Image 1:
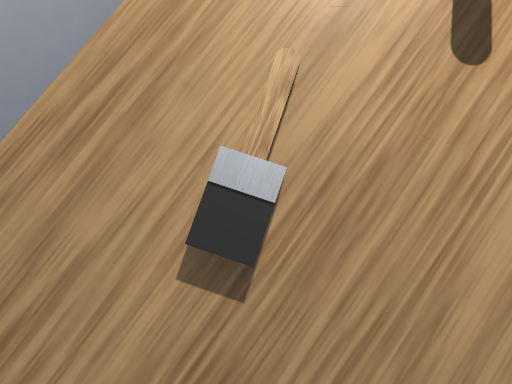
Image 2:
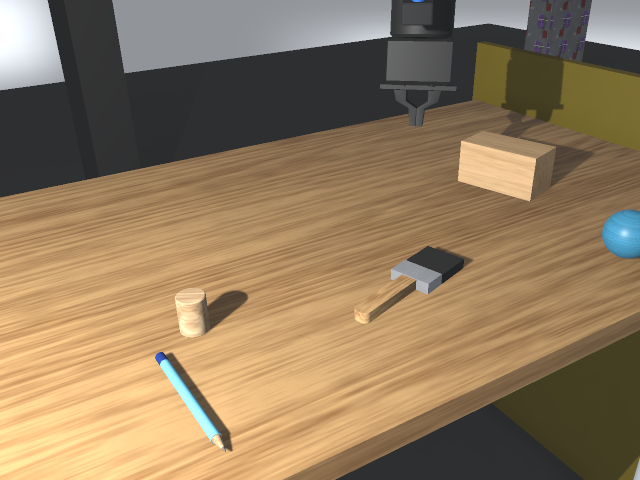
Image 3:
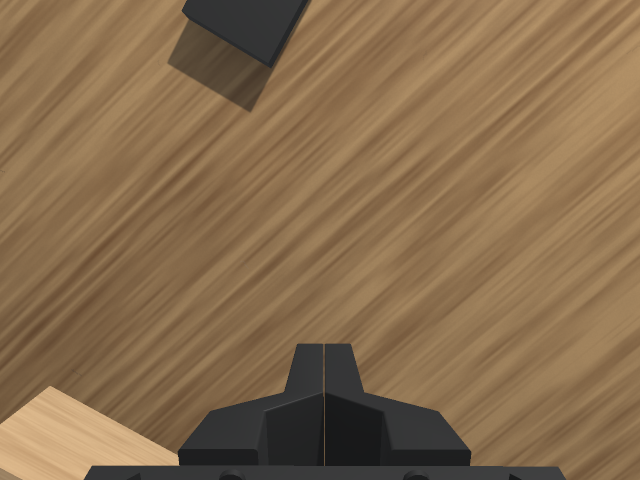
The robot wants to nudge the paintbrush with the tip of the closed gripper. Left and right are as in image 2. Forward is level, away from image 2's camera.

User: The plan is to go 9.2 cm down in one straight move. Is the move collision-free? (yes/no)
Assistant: yes
